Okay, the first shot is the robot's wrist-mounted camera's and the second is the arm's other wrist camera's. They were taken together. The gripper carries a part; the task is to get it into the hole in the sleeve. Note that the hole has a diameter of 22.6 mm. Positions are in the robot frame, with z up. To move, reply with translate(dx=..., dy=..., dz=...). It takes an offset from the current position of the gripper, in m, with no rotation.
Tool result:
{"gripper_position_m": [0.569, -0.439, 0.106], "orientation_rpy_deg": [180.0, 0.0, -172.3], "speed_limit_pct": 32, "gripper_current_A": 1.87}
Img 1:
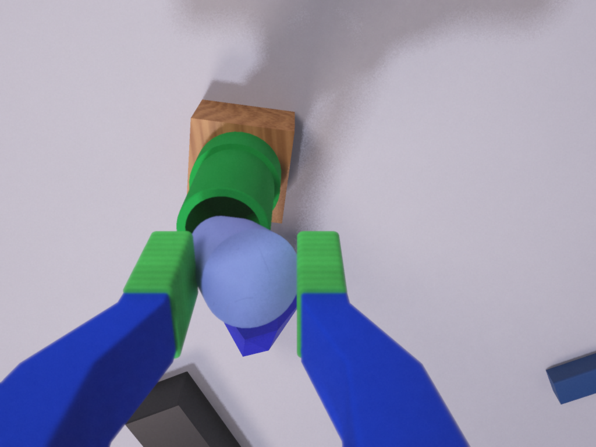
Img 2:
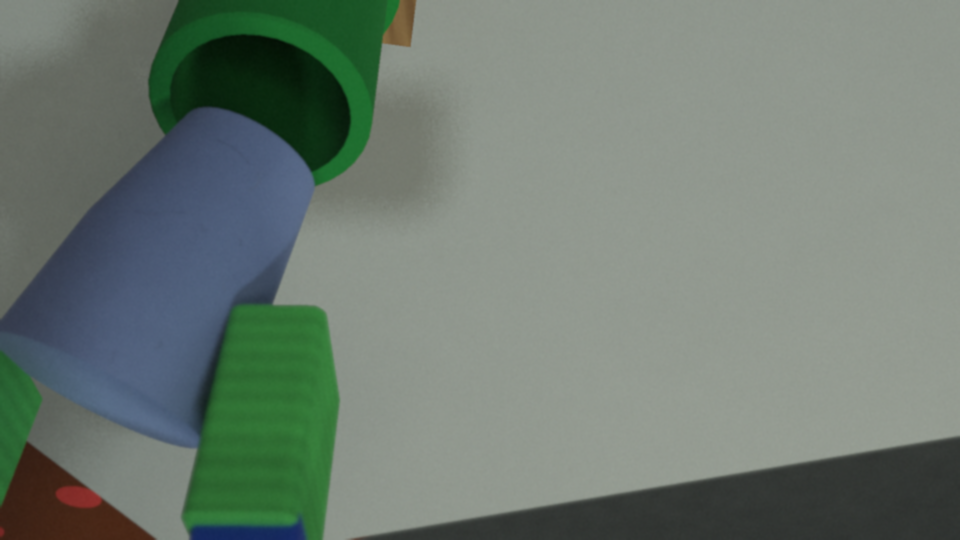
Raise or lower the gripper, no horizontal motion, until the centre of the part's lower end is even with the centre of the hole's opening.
translate(dx=0.000, dy=0.000, dz=-0.009)
